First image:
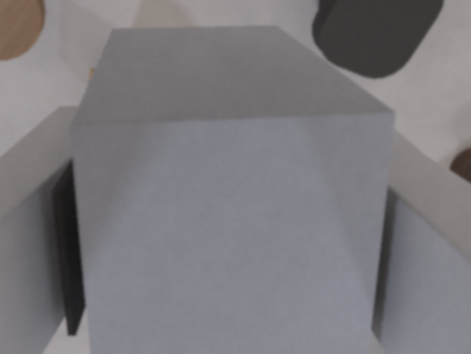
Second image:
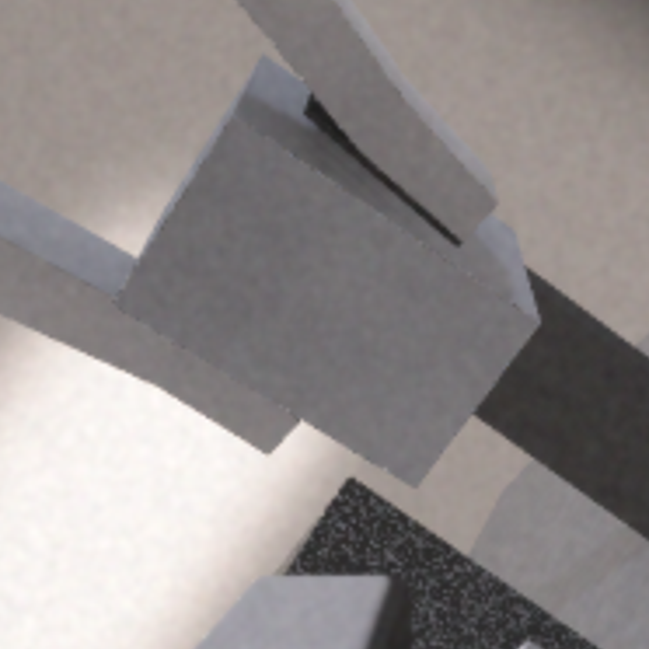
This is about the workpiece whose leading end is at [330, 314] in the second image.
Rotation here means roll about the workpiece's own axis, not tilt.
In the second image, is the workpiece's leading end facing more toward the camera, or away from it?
Toward

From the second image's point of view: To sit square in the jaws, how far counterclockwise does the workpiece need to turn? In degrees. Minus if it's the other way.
-6.7

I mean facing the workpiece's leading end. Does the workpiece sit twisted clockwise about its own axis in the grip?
No

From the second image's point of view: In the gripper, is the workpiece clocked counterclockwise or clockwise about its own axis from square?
Counterclockwise
